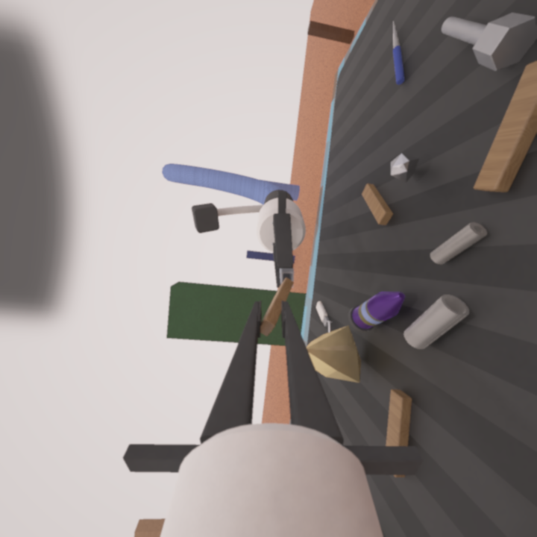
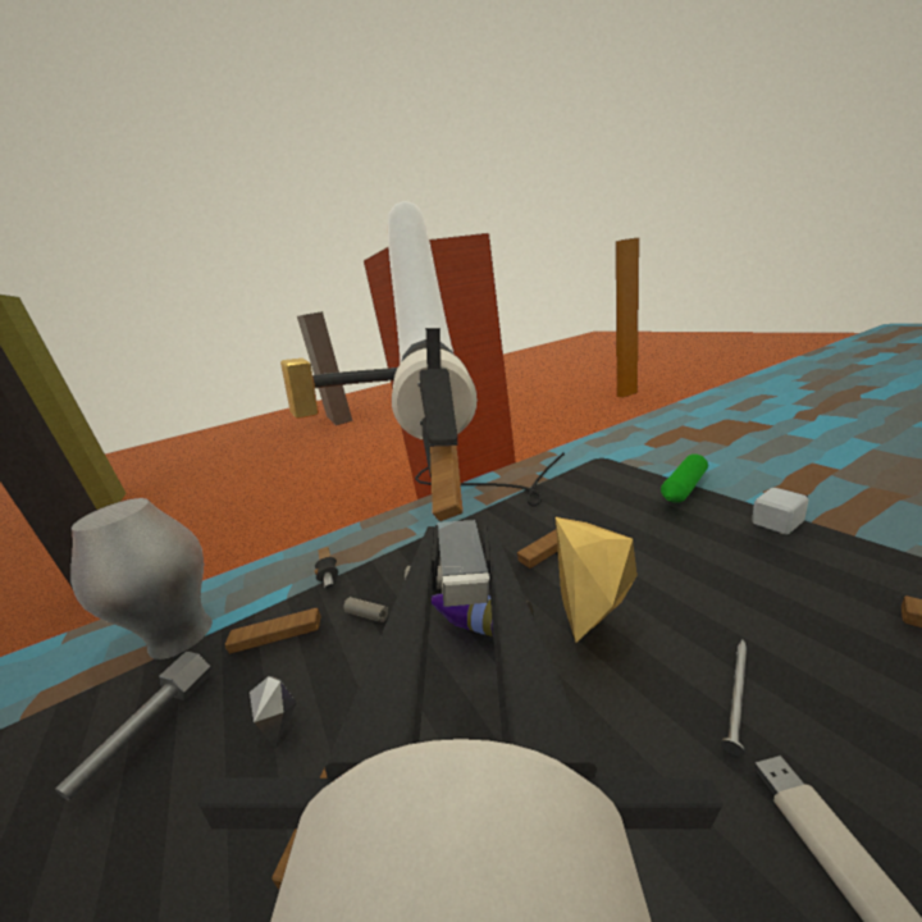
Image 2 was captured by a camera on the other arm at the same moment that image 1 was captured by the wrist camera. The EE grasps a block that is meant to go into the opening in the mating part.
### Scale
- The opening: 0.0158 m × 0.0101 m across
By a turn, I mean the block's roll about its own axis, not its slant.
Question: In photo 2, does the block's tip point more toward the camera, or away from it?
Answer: toward
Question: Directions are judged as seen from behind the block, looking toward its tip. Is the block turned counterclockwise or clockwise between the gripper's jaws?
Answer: clockwise
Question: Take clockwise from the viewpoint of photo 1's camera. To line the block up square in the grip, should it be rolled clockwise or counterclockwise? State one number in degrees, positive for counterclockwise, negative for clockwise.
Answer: 27
